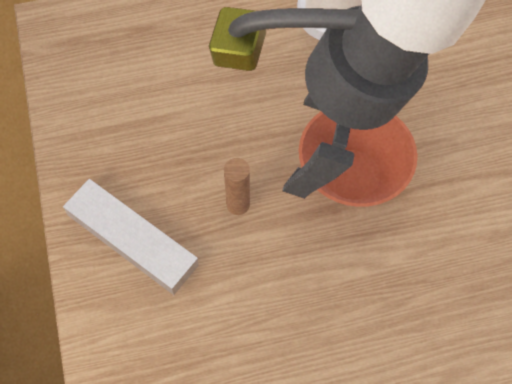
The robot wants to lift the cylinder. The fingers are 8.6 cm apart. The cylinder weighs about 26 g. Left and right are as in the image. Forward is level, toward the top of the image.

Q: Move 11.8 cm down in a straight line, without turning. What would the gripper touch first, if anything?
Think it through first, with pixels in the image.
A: Path of the gripper's tip: (304, 147) to (298, 200)
Height above the table: 13.7 cm to 1.8 cm
After 8.4 cm, a finger hits the bowl at (302, 148).
Answer: The bowl
